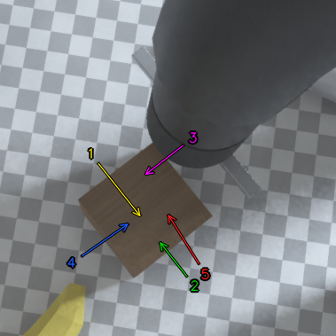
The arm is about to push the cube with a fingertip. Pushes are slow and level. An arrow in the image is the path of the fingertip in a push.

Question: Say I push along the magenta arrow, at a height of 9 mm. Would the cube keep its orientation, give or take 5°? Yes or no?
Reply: No
